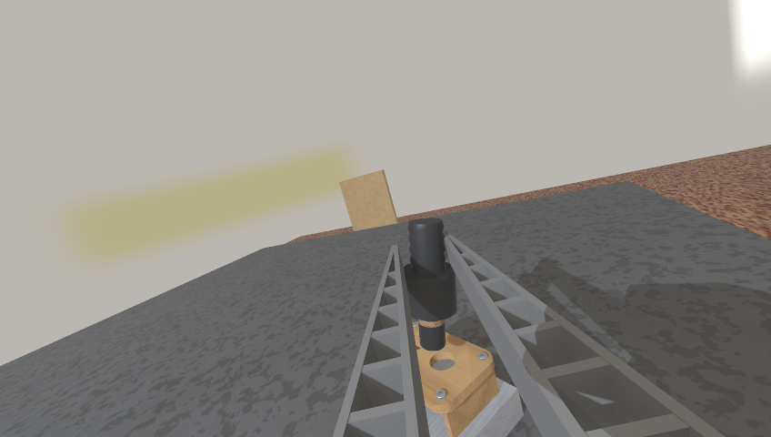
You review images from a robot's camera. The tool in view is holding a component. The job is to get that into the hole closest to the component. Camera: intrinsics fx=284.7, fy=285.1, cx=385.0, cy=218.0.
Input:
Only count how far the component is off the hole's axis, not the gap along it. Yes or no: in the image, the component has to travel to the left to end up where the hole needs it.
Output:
No

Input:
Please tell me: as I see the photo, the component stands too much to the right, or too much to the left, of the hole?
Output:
Too much to the left

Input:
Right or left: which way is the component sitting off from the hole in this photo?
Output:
left

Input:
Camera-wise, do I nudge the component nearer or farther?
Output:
farther

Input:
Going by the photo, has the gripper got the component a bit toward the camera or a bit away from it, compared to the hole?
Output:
A bit toward the camera, 1.8 mm.

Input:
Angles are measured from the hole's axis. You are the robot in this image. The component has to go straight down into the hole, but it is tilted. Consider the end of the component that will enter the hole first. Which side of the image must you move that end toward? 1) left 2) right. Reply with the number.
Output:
2
